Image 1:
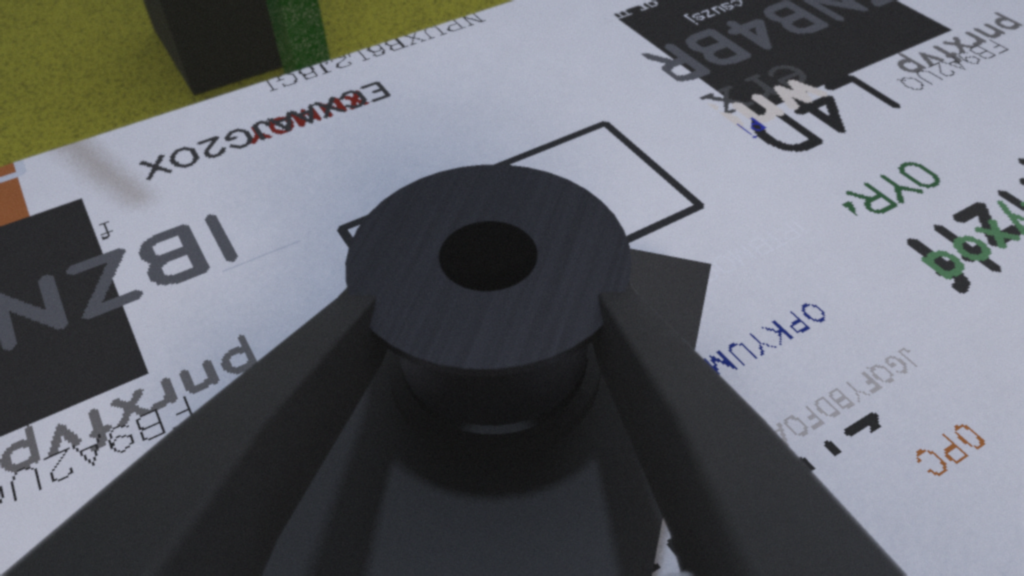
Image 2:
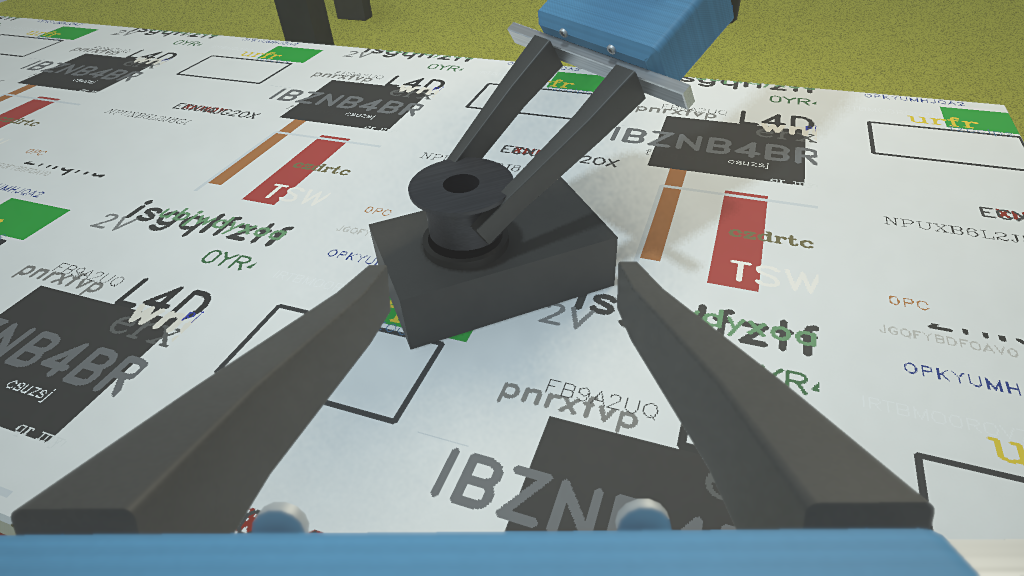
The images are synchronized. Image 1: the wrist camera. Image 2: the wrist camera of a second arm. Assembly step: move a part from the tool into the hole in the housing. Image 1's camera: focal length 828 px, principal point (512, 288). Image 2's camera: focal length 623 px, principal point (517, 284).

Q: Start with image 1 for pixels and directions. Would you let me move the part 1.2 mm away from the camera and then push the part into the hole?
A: Yes. It's already straight, so go ahead.
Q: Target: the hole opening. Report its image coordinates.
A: (494, 354)
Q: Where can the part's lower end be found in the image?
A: (493, 346)
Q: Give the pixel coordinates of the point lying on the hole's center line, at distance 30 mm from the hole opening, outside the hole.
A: (488, 253)
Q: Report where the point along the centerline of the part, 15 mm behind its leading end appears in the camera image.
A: (490, 297)
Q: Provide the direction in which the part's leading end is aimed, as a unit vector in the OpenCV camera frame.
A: [0.02, 0.68, 0.74]
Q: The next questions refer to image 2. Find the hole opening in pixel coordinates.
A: (465, 236)
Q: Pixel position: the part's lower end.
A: (466, 228)
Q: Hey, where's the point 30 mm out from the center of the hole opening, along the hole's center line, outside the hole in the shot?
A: (459, 185)
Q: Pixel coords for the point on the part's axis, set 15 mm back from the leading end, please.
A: (463, 203)
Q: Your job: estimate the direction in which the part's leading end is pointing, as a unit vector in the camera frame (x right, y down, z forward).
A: [0.04, 0.76, 0.64]
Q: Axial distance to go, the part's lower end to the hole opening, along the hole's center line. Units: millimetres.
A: 4.3 mm
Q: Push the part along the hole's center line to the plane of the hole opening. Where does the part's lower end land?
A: (467, 235)
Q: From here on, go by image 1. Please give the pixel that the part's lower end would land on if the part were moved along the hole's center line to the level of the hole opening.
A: (494, 359)
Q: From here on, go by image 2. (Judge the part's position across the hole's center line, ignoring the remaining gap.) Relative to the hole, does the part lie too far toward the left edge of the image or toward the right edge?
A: It lies too far toward the right edge.
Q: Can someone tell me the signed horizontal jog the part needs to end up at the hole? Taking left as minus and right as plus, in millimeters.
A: -1.0 mm
